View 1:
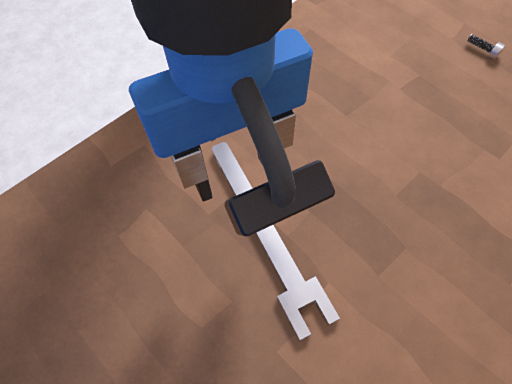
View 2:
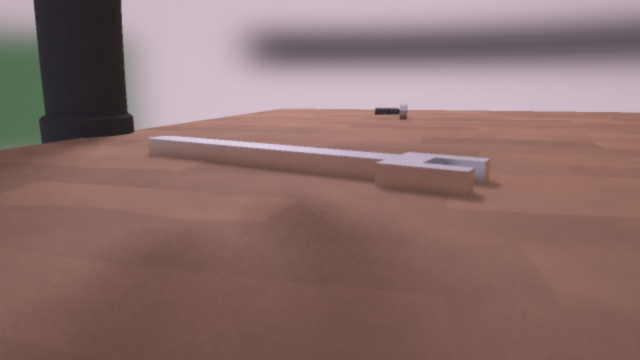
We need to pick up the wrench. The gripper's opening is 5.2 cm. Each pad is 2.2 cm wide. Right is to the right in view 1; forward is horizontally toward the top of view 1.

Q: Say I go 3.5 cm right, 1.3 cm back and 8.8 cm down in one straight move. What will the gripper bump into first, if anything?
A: Nothing
